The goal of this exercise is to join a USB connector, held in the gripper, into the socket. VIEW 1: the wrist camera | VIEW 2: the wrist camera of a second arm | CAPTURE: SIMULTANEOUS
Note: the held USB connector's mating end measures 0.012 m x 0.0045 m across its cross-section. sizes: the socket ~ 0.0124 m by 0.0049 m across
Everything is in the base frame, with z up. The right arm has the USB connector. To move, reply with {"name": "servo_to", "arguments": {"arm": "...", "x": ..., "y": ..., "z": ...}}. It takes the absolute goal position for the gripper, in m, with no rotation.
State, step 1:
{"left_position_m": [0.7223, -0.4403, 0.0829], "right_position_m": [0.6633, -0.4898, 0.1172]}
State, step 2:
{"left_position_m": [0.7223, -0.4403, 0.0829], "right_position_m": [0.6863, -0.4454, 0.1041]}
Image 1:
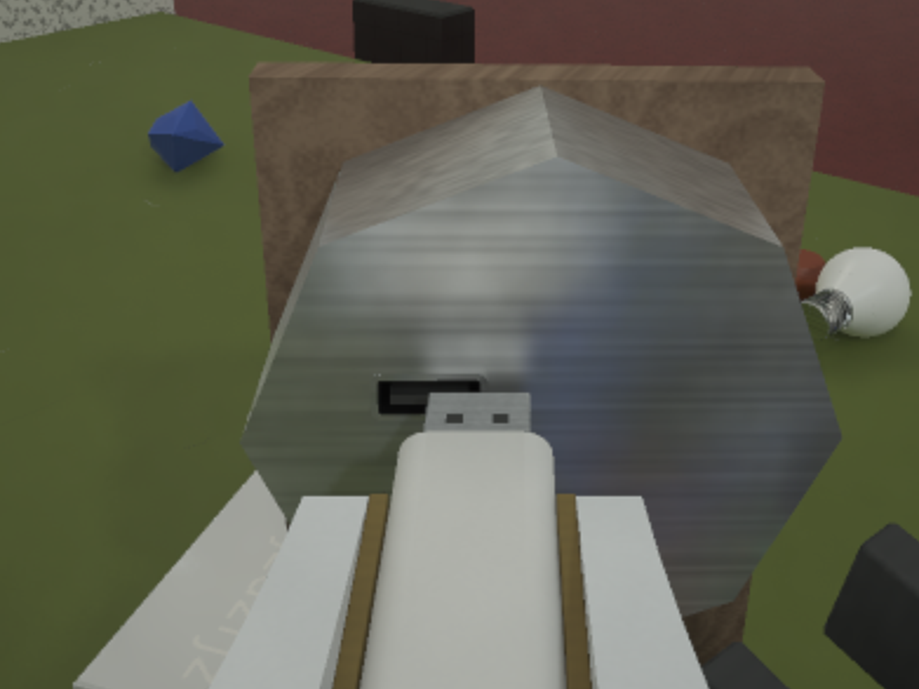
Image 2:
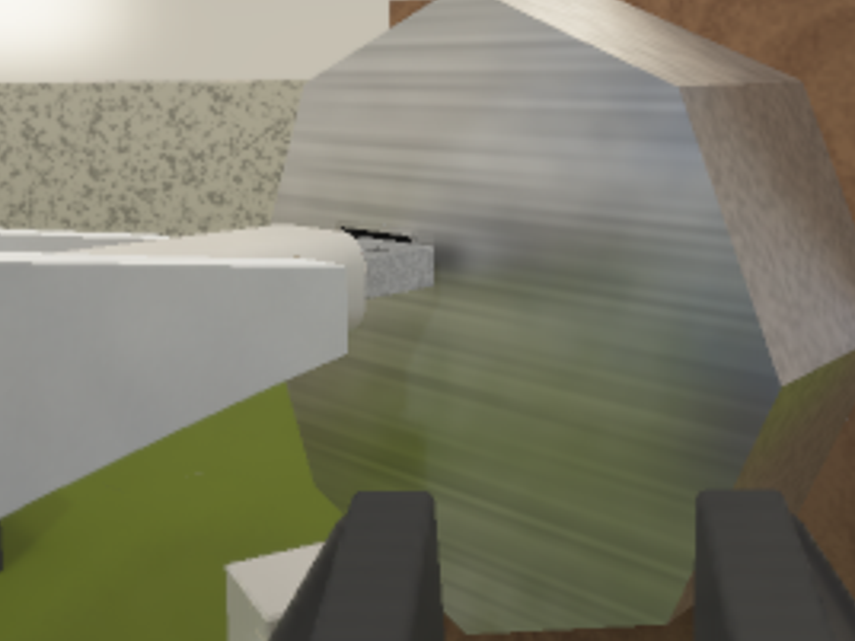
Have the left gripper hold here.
{"name": "servo_to", "arguments": {"arm": "left", "x": 0.7223, "y": -0.4403, "z": 0.0829}}

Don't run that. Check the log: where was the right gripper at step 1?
[0.6633, -0.4898, 0.1172]

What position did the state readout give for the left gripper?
[0.7223, -0.4403, 0.0829]
